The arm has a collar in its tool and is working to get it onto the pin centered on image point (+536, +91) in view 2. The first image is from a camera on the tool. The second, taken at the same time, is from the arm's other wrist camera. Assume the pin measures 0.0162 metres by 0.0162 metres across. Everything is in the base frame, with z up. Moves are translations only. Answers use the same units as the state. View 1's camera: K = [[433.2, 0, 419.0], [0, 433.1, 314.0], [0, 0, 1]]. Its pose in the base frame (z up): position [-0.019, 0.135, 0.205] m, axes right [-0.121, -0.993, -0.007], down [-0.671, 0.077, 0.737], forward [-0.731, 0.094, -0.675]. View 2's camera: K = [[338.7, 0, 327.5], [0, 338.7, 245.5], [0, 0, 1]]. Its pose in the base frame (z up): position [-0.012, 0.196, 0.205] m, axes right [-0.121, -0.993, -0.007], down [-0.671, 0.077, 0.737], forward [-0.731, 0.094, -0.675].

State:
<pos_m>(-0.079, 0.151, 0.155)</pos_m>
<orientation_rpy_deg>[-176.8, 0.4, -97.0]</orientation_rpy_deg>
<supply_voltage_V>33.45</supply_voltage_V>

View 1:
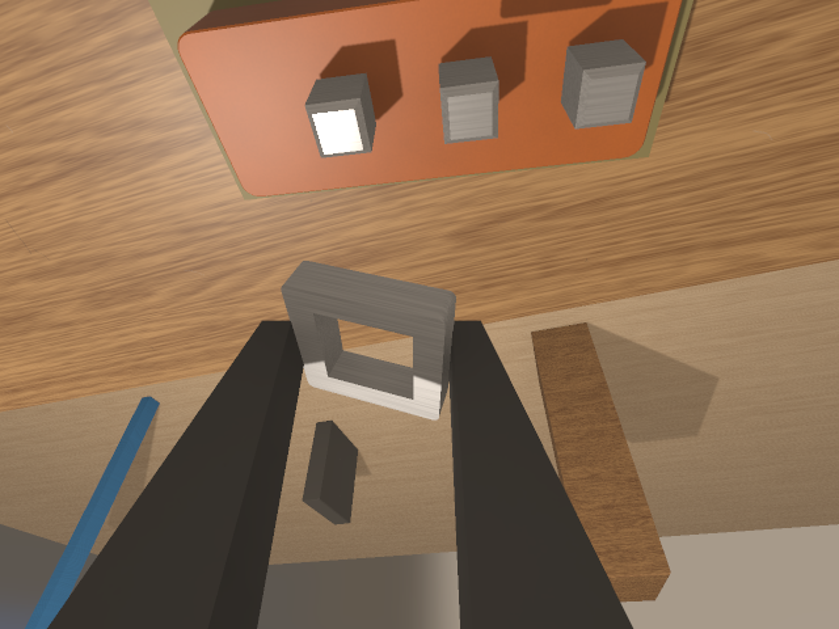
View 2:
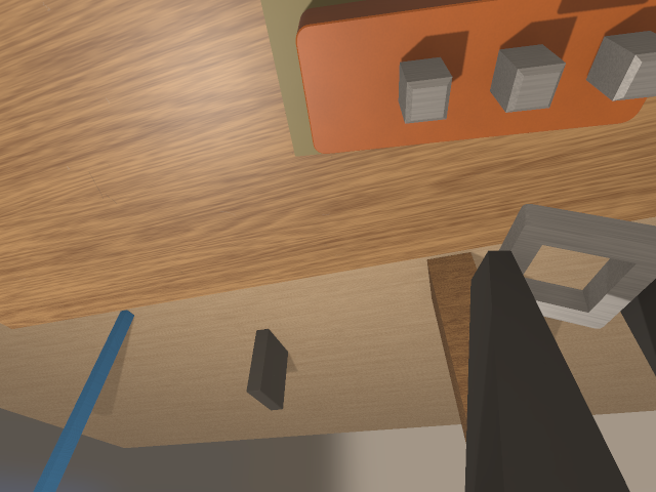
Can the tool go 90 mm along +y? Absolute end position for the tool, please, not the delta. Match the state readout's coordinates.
(-0.079, 0.241, 0.155)
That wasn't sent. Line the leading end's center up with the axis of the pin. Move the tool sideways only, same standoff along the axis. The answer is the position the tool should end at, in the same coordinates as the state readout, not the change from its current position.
(-0.074, 0.129, 0.155)
